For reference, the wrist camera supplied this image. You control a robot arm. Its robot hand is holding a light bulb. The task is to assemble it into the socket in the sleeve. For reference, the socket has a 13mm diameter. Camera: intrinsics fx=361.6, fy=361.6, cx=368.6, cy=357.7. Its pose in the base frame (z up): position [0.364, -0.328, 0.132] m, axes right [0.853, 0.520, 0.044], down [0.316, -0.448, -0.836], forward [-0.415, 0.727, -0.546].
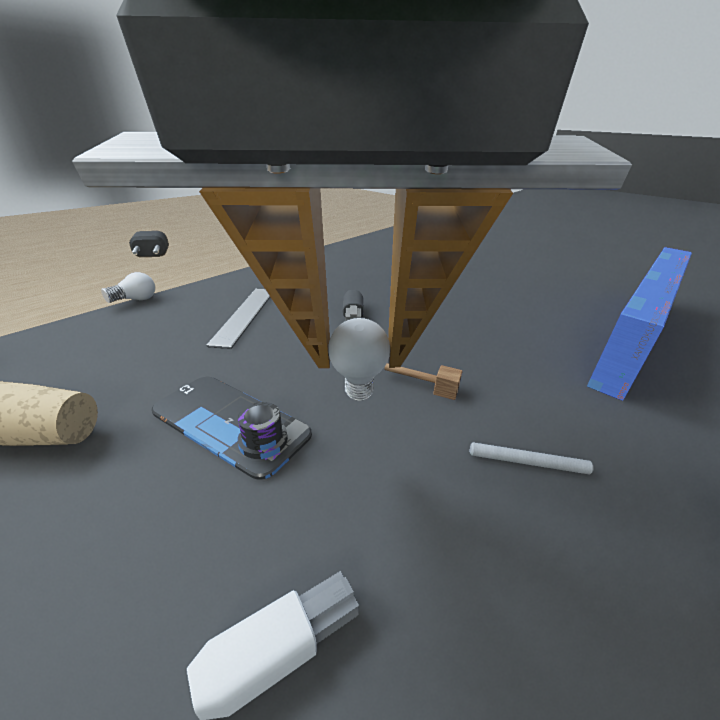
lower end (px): [359, 389]
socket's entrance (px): [259, 414]
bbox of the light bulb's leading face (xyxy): [345, 378, 373, 401]
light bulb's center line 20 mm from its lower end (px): [359, 359]
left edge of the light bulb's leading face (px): [345, 391]
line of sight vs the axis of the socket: 49°
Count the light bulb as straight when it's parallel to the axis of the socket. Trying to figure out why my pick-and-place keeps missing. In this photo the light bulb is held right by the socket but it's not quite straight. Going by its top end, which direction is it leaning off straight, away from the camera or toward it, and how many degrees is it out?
Toward the camera, 17°
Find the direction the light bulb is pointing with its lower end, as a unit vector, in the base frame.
[-0.13, 0.27, -0.95]
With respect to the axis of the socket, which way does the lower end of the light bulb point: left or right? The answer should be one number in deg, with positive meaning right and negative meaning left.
5
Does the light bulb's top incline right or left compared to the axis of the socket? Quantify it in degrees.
5° left
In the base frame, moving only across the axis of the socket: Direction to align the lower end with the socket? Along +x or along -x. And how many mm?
39 mm -x
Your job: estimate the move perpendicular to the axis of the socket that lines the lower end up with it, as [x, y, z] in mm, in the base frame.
[-39.5, -20.9, 0.0]
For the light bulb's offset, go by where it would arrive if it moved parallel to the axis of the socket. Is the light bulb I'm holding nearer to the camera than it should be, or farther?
It's nearer than it should be.
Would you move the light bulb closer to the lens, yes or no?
No
